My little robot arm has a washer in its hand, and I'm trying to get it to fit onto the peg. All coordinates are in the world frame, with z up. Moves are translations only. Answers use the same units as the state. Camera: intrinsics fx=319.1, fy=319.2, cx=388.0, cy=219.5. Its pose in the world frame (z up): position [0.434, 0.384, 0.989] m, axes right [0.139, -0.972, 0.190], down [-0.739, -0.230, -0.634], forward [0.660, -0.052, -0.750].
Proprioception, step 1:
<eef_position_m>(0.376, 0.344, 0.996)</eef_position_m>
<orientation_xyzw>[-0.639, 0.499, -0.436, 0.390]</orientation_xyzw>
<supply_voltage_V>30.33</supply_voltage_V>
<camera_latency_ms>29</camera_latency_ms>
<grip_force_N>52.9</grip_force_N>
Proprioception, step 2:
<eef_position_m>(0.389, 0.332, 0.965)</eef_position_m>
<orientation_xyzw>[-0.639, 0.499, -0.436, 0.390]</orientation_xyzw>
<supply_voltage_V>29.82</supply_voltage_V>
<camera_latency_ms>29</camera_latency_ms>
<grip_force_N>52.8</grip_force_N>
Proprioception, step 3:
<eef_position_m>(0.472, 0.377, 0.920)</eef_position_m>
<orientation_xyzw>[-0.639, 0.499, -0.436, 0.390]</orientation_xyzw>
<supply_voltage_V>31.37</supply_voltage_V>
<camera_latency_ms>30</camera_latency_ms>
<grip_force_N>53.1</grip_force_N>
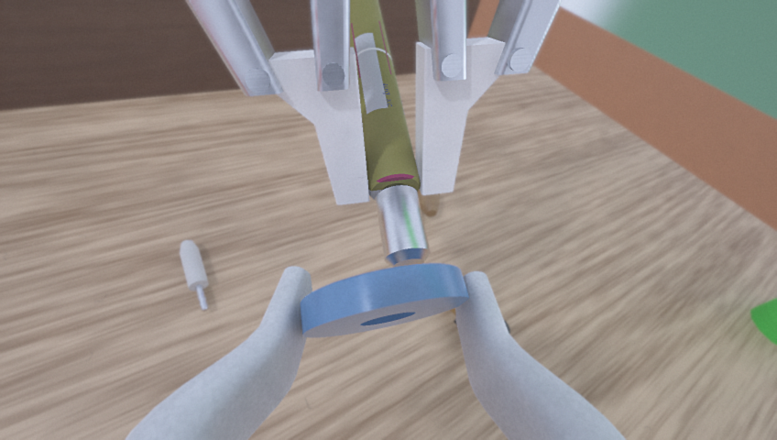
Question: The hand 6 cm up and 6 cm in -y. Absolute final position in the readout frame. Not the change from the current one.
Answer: (0.472, 0.317, 0.980)
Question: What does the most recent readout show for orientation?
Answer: [-0.639, 0.499, -0.436, 0.390]
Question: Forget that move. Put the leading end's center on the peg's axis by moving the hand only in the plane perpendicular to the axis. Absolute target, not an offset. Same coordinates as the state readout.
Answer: (0.475, 0.369, 0.918)
